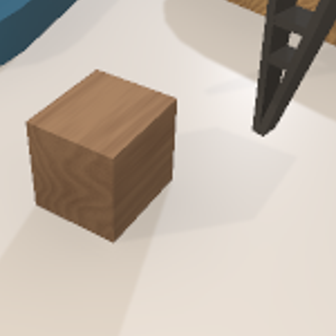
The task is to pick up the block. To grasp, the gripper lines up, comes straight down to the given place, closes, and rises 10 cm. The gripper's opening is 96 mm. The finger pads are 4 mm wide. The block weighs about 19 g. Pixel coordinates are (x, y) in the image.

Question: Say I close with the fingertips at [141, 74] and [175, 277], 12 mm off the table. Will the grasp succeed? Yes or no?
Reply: No
